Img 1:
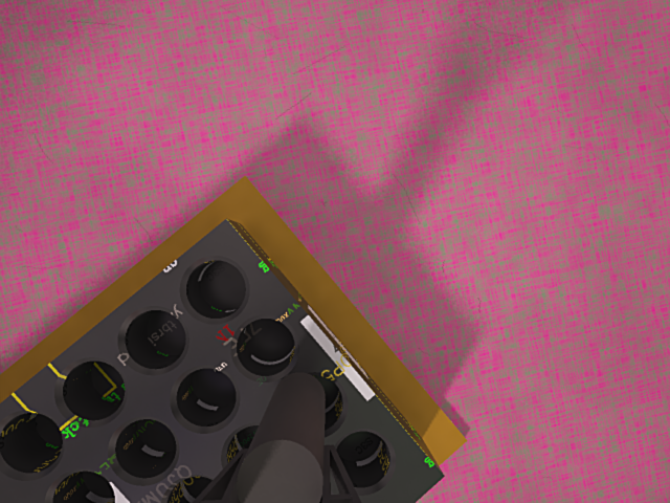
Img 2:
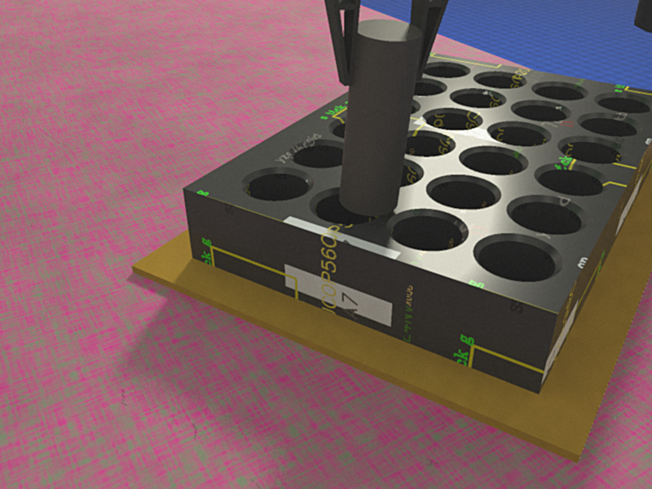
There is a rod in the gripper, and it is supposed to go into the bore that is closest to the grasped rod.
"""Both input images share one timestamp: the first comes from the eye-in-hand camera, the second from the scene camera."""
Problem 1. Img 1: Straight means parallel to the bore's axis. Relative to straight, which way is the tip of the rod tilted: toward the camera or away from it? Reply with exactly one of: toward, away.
away
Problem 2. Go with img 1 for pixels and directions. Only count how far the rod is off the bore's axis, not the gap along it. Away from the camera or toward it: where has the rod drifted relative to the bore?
Toward it
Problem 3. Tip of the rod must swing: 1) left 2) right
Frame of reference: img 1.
1
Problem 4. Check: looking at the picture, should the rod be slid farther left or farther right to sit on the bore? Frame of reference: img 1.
Farther right
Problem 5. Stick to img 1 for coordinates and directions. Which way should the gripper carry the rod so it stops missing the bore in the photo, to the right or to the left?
It should carry it to the right.
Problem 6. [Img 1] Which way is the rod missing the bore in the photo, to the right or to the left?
It's missing it to the left.
